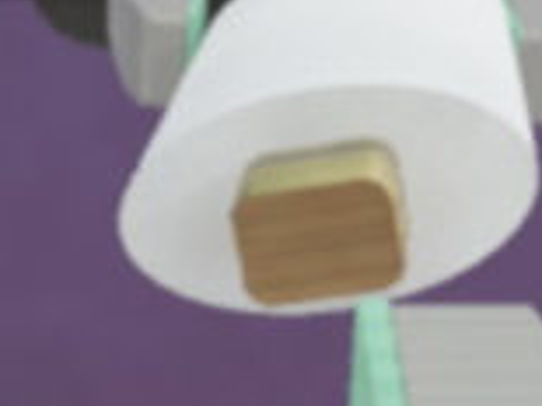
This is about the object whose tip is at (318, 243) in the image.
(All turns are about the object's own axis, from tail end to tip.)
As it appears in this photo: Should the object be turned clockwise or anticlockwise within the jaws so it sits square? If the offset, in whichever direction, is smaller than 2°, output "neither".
Clockwise

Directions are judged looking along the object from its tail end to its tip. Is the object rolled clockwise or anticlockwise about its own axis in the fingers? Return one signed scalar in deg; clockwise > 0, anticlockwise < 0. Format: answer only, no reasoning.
13

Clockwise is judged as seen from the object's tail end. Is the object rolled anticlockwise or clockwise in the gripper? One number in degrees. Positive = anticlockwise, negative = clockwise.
-13

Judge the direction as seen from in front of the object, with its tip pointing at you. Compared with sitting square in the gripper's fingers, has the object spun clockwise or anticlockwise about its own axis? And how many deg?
Anticlockwise, 13°
